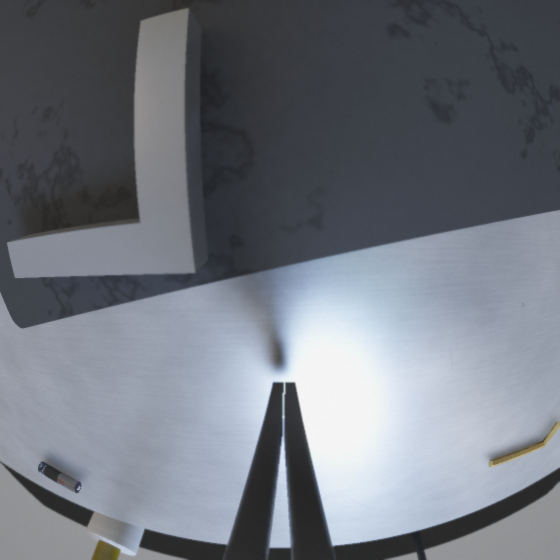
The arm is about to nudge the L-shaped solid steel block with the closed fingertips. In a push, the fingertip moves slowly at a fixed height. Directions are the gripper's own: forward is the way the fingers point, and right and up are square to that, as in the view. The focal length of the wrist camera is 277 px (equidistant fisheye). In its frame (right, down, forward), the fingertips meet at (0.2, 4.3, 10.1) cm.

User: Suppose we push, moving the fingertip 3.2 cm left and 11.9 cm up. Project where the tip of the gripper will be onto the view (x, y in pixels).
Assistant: (180, 53)

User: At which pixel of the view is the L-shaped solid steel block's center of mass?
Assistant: (114, 194)

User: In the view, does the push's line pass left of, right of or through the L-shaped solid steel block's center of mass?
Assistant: Right of it

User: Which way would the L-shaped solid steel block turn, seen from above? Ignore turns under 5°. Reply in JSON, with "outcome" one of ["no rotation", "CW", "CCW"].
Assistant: {"outcome": "CCW"}
